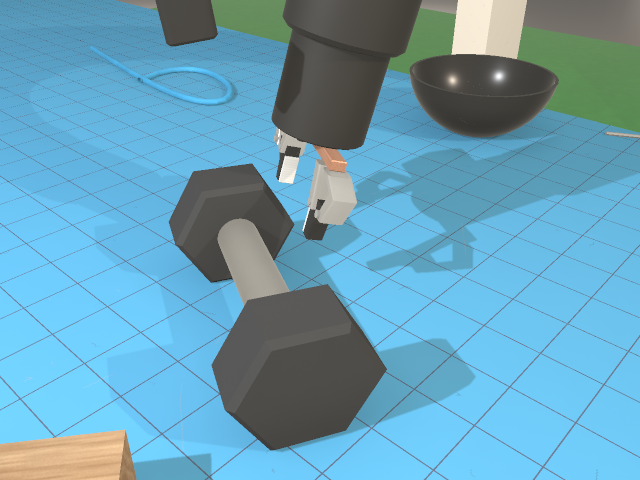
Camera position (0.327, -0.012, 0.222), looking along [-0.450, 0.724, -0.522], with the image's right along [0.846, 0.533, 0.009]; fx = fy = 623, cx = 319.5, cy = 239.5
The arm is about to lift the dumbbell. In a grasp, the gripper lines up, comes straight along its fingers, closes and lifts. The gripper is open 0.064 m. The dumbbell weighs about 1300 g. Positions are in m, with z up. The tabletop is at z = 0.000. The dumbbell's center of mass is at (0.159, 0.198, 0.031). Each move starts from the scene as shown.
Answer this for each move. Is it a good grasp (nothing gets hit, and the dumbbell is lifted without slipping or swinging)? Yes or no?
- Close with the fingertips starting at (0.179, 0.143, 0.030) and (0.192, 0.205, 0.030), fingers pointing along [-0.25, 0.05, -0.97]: No
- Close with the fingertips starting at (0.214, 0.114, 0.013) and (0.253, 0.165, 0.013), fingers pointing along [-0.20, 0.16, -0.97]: No
